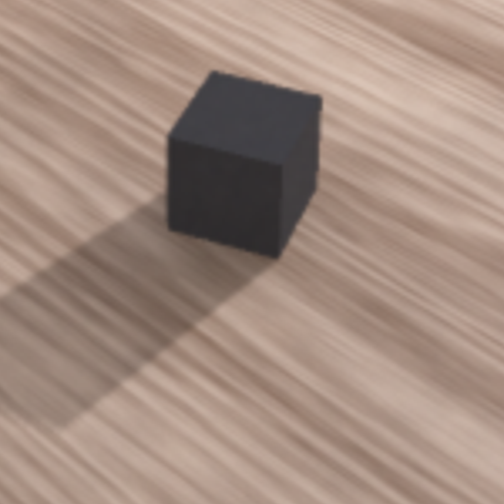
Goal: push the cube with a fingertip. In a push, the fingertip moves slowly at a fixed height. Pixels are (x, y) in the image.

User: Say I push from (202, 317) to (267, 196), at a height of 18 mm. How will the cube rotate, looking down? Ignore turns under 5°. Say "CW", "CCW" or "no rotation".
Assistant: CCW
